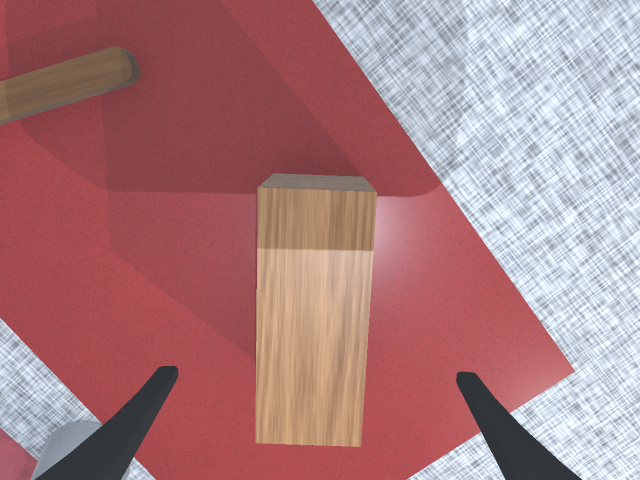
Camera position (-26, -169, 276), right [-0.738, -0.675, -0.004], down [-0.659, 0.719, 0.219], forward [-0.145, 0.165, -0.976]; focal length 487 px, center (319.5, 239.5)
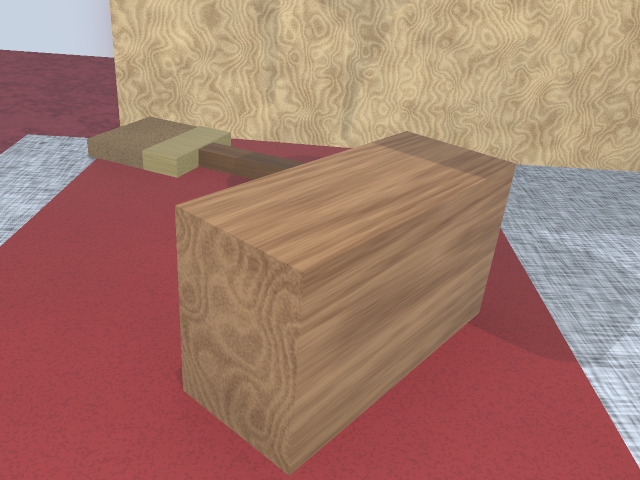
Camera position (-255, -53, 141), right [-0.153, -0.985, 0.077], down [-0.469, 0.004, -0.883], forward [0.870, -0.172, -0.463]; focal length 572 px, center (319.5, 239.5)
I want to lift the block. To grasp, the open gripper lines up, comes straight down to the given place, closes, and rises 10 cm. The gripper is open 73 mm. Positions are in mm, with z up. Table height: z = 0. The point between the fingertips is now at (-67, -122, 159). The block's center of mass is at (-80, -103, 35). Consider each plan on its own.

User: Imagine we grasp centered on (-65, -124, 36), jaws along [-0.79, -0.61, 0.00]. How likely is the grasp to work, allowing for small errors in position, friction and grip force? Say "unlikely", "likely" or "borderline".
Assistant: likely

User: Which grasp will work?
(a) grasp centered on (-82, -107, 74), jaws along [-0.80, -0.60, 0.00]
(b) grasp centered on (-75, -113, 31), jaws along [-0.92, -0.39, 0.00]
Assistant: (b)

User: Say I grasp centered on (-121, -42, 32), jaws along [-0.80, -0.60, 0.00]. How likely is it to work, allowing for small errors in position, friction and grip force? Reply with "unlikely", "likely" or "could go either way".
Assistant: unlikely

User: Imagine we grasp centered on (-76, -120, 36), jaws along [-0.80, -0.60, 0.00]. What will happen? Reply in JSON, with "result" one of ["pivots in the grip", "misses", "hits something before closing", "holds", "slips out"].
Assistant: {"result": "holds"}

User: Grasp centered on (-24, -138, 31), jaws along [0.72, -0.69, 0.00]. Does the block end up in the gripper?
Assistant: No.

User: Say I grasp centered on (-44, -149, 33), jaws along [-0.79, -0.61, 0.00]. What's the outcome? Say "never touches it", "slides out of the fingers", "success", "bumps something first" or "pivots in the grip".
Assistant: success

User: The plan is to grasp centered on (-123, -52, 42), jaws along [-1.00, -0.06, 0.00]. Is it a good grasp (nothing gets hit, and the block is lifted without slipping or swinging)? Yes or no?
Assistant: No

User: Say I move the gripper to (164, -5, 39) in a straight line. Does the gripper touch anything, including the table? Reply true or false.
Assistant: false

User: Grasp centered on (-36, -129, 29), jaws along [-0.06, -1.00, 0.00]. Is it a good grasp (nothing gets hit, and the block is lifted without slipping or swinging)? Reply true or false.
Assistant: false

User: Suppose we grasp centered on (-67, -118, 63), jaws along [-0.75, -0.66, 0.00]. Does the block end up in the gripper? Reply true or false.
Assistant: true

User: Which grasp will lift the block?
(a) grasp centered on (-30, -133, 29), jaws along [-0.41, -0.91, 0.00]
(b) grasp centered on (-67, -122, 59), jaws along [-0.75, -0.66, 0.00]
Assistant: (b)

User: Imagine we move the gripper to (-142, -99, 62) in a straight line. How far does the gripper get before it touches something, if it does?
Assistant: About 115 mm
